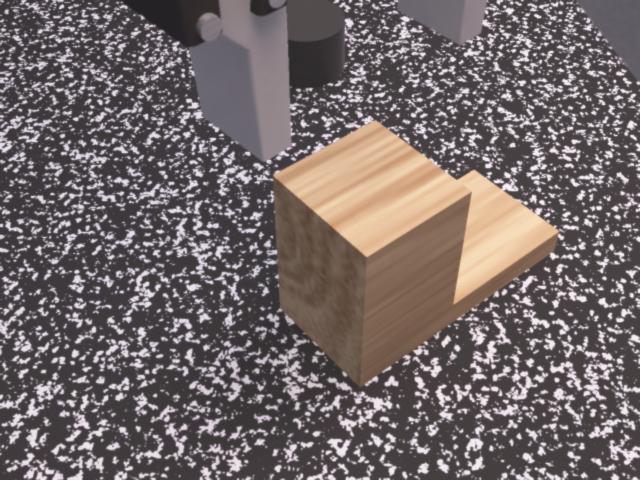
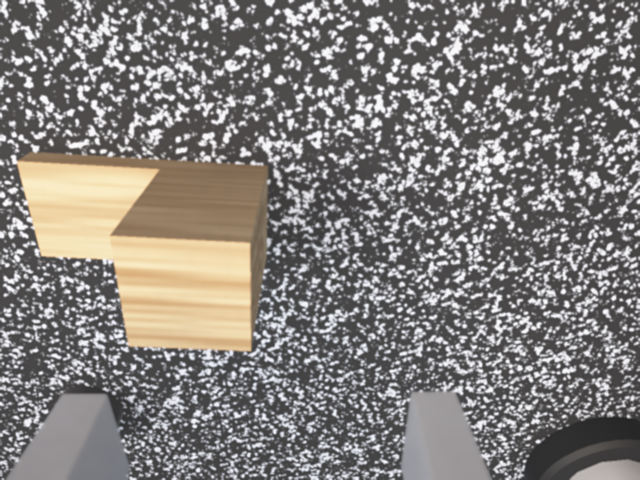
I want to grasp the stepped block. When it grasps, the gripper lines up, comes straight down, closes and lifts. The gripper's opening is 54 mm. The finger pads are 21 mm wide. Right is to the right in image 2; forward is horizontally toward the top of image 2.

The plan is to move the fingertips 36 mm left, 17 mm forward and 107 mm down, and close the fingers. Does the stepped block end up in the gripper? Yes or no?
No

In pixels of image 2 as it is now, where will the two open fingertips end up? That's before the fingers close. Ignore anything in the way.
[114, 152] and [263, 152]

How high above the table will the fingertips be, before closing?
36 mm

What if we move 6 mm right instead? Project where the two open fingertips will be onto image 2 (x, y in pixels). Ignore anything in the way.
[153, 433] and [439, 431]

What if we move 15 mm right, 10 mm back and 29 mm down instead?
[228, 363] and [443, 362]

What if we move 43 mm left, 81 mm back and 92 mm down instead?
[133, 379] and [256, 378]

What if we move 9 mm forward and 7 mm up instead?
[93, 431] and [417, 429]
